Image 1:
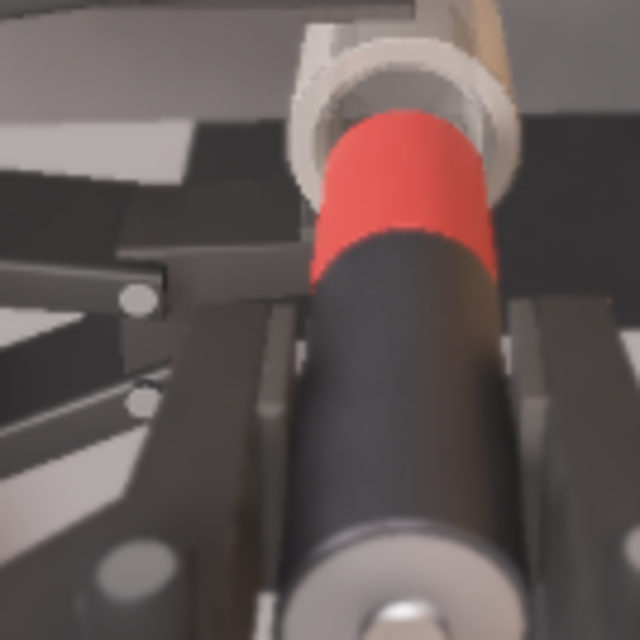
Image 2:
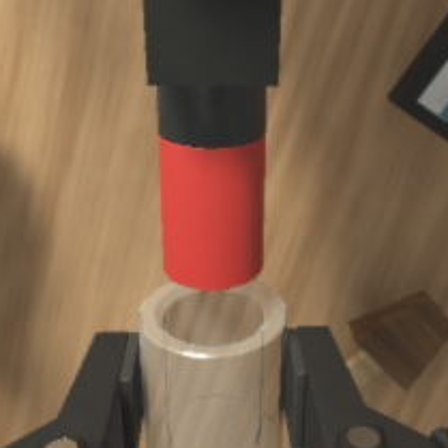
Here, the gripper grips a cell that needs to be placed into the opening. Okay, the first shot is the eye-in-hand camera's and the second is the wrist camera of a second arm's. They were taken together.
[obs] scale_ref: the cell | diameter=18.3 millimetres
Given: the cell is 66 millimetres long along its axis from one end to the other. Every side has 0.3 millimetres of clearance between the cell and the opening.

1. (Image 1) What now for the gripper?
It's lined up and straight, so slide it straight in.
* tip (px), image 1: (404, 182)
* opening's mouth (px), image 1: (404, 145)
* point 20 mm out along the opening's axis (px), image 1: (404, 230)
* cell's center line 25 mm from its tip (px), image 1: (404, 306)
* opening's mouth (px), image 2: (213, 309)
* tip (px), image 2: (213, 265)
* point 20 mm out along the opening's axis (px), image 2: (213, 212)
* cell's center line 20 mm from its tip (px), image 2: (212, 162)
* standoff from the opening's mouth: 9.3 mm
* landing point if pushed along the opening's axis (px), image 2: (213, 309)
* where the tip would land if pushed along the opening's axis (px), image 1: (404, 145)
